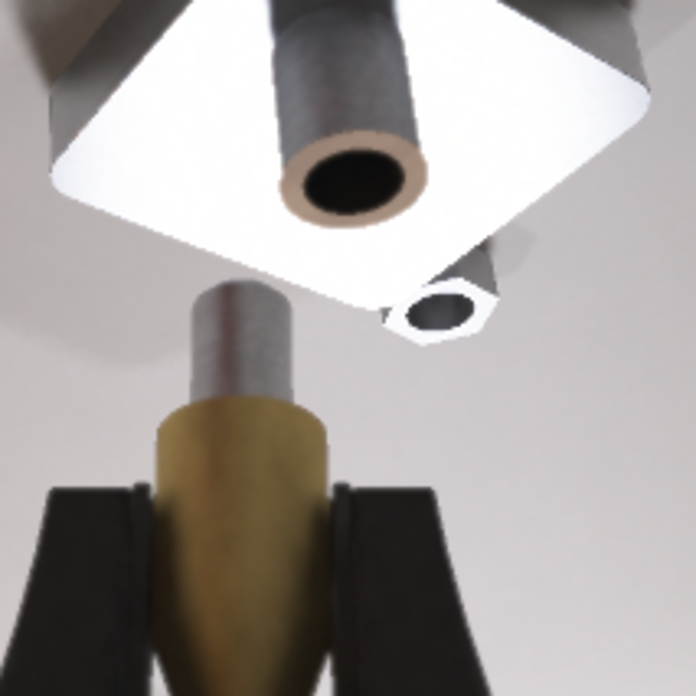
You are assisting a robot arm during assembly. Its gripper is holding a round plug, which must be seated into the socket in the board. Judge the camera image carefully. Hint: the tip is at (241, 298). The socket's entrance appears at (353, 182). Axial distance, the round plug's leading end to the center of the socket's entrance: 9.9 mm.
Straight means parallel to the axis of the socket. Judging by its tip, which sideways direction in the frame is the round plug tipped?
Right

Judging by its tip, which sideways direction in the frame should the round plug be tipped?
Left

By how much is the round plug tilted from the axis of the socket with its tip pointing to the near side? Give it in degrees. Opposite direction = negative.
0.0

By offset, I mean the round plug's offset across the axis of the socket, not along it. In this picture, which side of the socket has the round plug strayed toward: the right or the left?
It has strayed toward the left.

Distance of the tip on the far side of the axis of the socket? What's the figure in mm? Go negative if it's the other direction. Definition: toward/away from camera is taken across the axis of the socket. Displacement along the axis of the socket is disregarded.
1.8

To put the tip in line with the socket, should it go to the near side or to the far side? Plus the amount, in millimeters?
Near side, 1.8 mm
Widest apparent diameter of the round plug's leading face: 69 px
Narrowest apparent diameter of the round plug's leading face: 40 px
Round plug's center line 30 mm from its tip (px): (241, 617)
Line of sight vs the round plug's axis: 55.3°
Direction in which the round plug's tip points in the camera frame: [0.00, -0.89, 0.46]
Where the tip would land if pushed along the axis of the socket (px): (234, 208)
